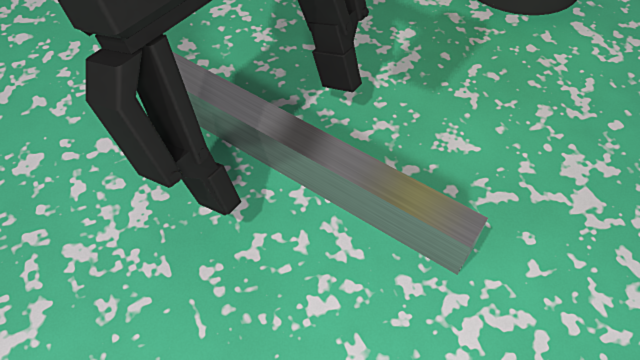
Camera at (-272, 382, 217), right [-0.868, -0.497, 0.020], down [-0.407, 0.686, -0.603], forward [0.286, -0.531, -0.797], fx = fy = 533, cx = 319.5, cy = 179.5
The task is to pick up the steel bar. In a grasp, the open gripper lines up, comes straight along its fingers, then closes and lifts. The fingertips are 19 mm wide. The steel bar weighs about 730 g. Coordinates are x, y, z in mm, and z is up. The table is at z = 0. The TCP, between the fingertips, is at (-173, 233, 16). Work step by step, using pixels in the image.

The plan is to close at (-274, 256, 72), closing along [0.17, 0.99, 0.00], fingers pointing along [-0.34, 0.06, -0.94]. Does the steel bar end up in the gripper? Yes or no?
Open fingertips: (429, 275) and (553, 115)
Their height above the table: 72 mm
Way in: clear.
Between the pads: nothing. They close 129 mm to the side of it.
Answer: No
